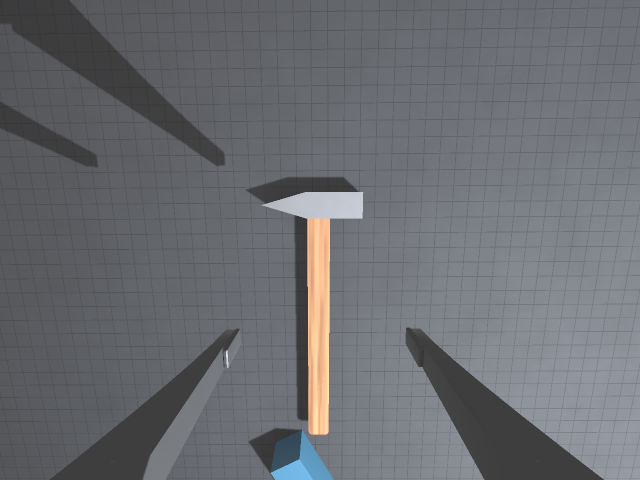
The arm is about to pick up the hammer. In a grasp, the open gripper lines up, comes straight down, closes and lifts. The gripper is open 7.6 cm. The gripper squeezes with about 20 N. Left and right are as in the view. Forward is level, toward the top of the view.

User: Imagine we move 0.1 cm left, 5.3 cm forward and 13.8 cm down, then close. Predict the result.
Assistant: A finger hits the hammer on the way in.

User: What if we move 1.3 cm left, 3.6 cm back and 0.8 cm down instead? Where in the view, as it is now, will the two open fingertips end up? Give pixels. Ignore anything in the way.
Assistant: [223, 392] and [372, 391]

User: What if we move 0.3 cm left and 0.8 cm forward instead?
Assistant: [232, 320] and [398, 319]

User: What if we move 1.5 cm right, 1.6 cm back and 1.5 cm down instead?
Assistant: [279, 350] and [424, 349]

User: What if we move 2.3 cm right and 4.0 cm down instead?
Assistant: [297, 302] and [423, 302]

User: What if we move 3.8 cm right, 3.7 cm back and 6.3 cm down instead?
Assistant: [322, 340] and [430, 339]

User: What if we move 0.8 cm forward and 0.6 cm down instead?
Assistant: [243, 313] and [402, 312]

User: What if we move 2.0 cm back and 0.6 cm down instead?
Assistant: [246, 367] and [399, 366]

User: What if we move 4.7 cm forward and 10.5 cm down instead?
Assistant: [275, 215] and [369, 214]
